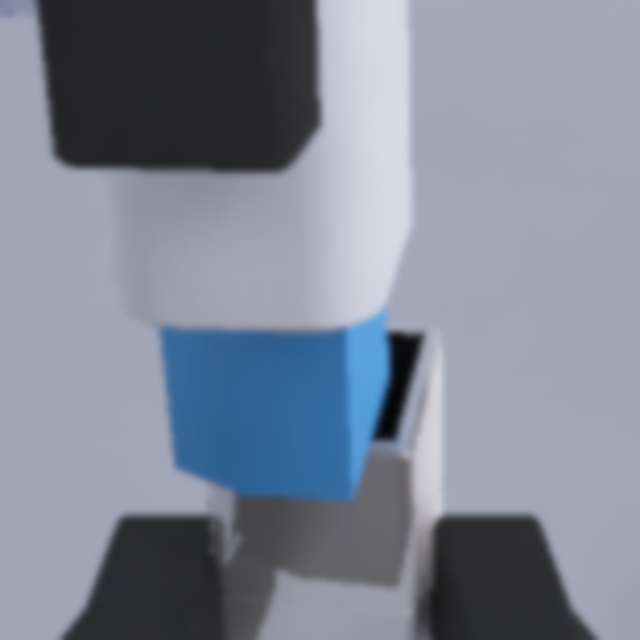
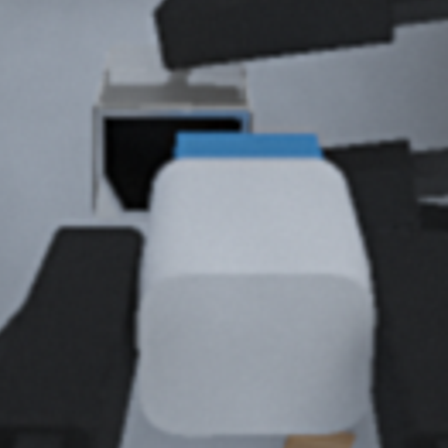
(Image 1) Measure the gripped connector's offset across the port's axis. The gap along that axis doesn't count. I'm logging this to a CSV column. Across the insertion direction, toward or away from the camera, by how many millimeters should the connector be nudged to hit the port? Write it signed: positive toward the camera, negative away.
-8.9
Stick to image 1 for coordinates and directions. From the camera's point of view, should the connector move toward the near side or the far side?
Toward the far side.
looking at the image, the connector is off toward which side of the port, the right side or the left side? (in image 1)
the left side
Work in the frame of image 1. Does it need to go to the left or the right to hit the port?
right
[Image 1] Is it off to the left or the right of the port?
left
